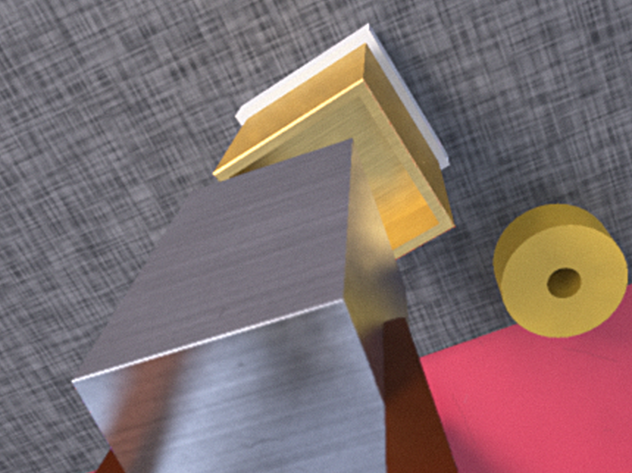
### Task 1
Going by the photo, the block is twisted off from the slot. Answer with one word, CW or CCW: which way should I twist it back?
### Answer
CCW
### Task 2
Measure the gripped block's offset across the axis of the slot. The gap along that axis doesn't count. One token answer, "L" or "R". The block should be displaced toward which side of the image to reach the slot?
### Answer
R
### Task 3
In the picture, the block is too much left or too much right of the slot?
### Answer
Too much left
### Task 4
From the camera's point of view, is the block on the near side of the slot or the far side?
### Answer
The near side.
